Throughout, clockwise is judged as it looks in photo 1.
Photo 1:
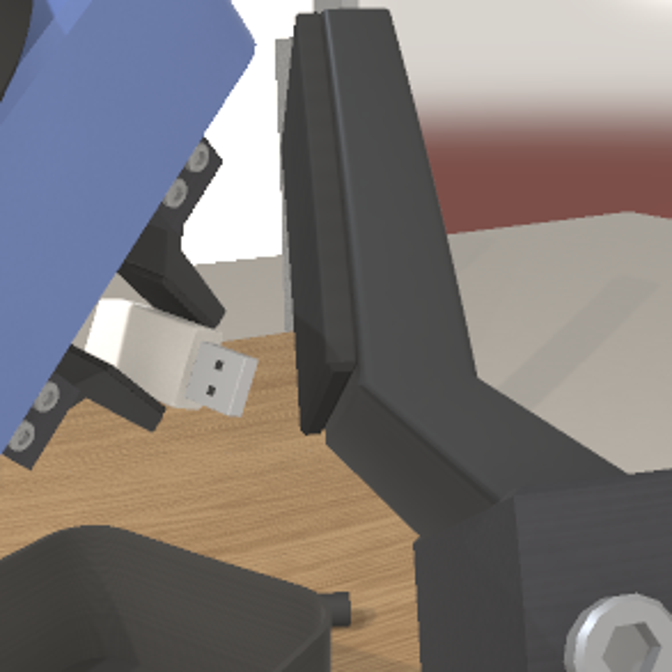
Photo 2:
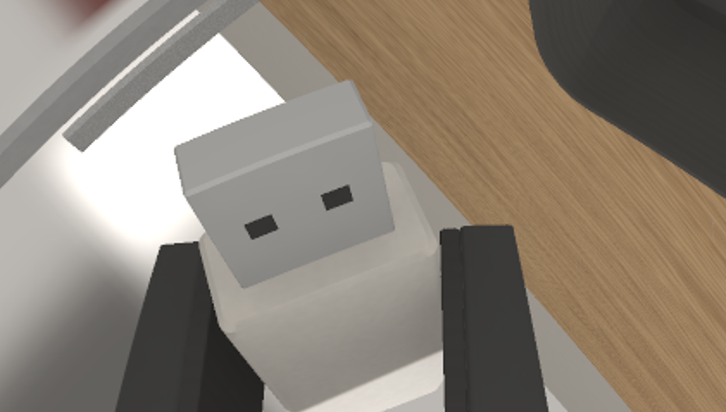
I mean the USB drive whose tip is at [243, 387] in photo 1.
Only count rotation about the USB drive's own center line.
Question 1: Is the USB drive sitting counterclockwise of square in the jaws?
Yes
